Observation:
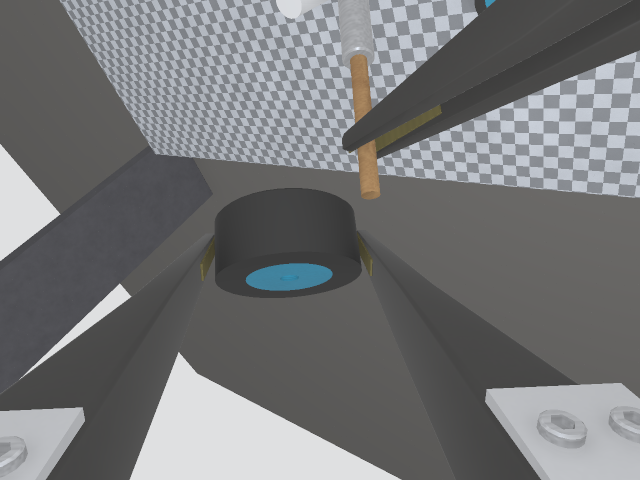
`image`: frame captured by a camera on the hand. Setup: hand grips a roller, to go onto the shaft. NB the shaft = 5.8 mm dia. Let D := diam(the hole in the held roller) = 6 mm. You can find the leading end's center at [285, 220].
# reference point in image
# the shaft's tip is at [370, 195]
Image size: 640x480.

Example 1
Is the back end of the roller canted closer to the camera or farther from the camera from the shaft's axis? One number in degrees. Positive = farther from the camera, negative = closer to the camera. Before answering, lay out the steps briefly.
Leading end at [285, 220]
10 mm back along its center line: [287, 248]
If it were straight, that would be at [285, 249]
The difference has a component of 0.4 px closer to the camera
At about 1.03 px/mm, that's 0.4 / 1.03 = 0.4 mm
Its back end leans asin(0.4 / 10) = 2° that way, so its leading end points farther from the camera
=> -2
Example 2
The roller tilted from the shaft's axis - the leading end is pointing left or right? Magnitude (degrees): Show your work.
Leading end at [285, 220]
10 mm back along its center line: [287, 248]
If it were straight, that would be at [285, 249]
The difference has a component of 1.6 px right
At about 3.11 px/mm, that's 1.6 / 3.11 = 0.5 mm
Its back end leans asin(0.5 / 10) = 3° that way, so its leading end points left
=> 3° left
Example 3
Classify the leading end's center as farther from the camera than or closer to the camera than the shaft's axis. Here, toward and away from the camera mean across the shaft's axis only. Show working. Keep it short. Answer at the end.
Leading end at [285, 220], shaft at [370, 195]
Gap along the axis ≈ 1.6 mm
Pushed straight on, it lands at [285, 216]
Its miss has a component of 15.9 px farther from the camera
Scale that way ≈ 1.28 px/mm
Offset = 15.9 / 1.28 = 12.4 mm
=> Farther
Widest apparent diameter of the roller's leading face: 139 px
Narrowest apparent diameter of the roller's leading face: 59 px
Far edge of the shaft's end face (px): [370, 199]
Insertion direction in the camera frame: [-0.04, -0.94, 0.33]
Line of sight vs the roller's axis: 65°
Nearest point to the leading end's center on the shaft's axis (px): [371, 200]
